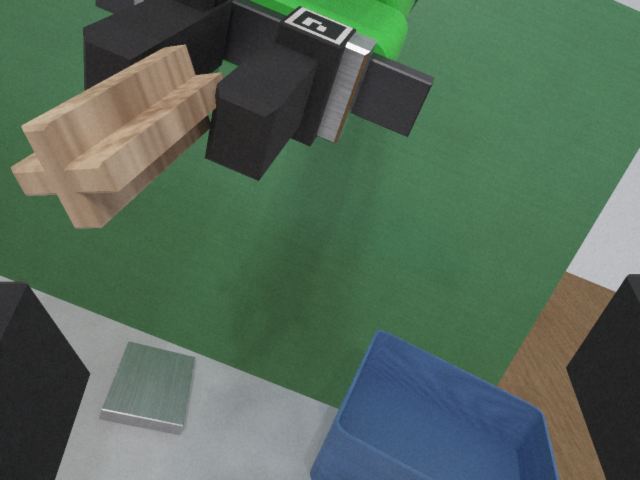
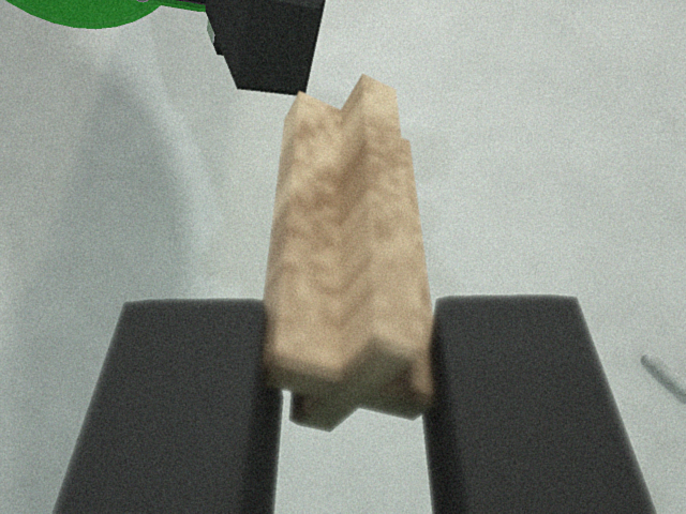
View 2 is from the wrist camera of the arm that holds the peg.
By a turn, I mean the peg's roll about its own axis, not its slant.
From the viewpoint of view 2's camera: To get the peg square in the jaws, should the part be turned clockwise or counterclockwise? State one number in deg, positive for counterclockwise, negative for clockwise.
29
